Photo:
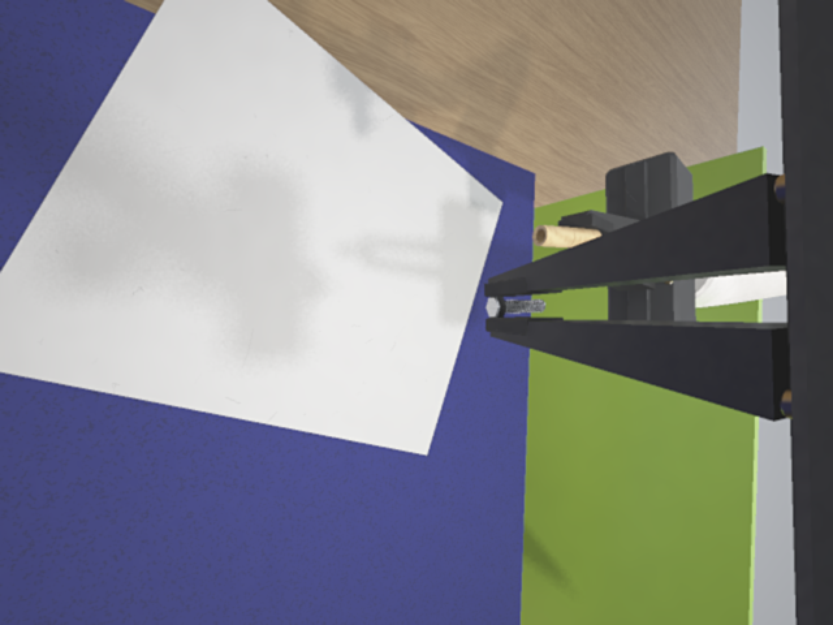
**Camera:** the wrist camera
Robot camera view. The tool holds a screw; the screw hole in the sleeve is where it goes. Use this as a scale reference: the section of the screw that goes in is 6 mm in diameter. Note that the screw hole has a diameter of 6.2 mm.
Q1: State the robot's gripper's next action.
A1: Tilt the screw's rear end 3° closer to the camera, pivoting on its tip. Shift the screw 0.0330 m up in the image and 0.0061 m farther from the camera. Then guide it straight in.
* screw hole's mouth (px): [539, 235]
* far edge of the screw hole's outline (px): [535, 236]
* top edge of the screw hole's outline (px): [540, 229]
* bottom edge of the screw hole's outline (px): [539, 242]
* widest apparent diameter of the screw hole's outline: 13 px
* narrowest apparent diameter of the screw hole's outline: 9 px
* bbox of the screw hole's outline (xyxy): [535, 229, 544, 242]
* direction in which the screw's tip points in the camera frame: [0.94, -0.04, 0.34]
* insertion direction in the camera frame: [0.92, -0.04, 0.40]
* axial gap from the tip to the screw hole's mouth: 0.0021 m
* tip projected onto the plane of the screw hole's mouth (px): [544, 305]
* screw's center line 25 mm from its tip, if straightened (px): [498, 307]
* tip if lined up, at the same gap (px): [536, 235]
